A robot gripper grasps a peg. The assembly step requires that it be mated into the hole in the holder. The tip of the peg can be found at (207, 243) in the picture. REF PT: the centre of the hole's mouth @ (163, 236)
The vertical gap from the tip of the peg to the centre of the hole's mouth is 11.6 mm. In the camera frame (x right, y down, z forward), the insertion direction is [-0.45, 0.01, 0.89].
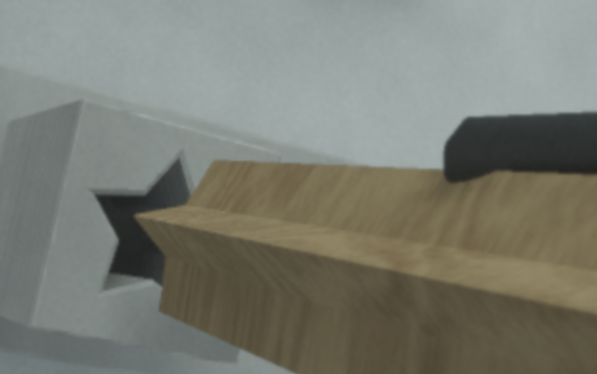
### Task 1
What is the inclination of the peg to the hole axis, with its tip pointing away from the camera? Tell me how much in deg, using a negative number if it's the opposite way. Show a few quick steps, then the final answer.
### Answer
If it were straight, the peg would be seen about 21° from end-on
It's seen about 19° from end-on
Its rear end leans 21 - 19 = 2° closer to the camera, so its tip points farther from the camera
Answer: 2
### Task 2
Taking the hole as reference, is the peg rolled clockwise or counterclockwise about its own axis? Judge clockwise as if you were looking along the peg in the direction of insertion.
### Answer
Counterclockwise
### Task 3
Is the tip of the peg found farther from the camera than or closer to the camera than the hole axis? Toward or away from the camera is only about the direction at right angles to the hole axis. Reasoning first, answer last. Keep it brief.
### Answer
Tip at (207, 243), hole at (163, 236)
Gap along the axis ≈ 11.6 mm
Pushed straight in, it lands at (179, 241)
Its miss has a component of 16.1 px farther from the camera
Scale that way ≈ 6.29 px/mm
Offset = 16.1 / 6.29 = 2.6 mm
Answer: Farther
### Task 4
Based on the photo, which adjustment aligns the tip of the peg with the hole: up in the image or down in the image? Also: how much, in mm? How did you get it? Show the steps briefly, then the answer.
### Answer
Tip at (207, 243), hole at (163, 236)
Gap along the axis ≈ 11.6 mm
Pushed straight in, it lands at (179, 241)
Its miss has a component of 3.9 px down in the image
Scale that way ≈ 6.63 px/mm
Offset = 3.9 / 6.63 = 0.6 mm
Answer: Up, 0.6 mm
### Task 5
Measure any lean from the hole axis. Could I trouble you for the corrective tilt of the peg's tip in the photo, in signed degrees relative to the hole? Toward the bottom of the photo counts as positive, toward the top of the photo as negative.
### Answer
+3°
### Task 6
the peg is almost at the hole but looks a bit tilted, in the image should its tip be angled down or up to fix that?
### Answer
its tip should be angled down.
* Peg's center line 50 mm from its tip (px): (362, 280)
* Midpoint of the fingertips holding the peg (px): (449, 298)
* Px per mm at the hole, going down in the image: 6.7
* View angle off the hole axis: 19°
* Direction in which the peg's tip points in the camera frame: [-0.41, -0.04, 0.91]
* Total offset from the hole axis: 2.6 mm
